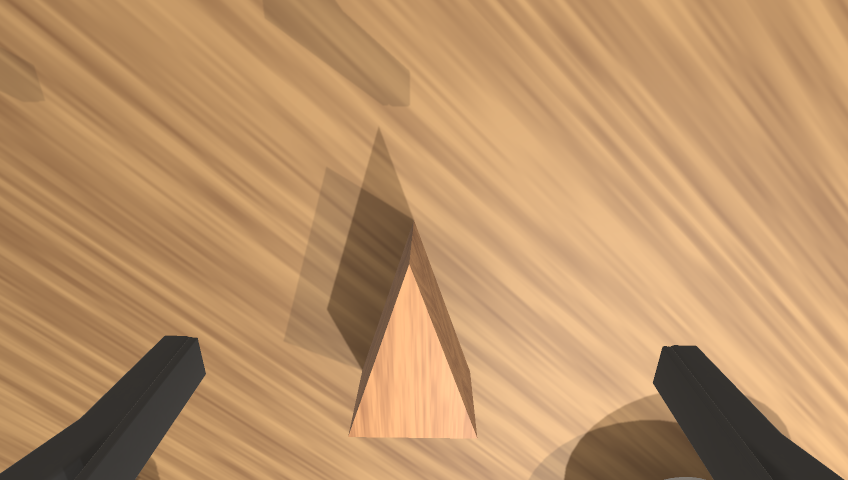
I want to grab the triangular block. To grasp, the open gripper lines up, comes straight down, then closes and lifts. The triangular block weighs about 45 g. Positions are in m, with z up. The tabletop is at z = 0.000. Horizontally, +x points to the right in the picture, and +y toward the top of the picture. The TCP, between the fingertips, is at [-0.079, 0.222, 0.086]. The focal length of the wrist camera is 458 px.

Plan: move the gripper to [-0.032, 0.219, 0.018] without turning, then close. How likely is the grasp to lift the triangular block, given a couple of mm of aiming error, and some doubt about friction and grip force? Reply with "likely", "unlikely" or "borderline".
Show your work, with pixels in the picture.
Open fingertips: [413, 246] and [699, 251]
Their height above the table: 0.018 m
Way in: a finger hits the triangular block at [405, 286].
Answer: unlikely

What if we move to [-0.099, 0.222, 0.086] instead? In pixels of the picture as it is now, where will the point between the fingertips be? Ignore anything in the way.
[341, 358]

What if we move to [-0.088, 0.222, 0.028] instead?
[404, 250]

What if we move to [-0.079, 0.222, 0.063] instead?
[429, 305]
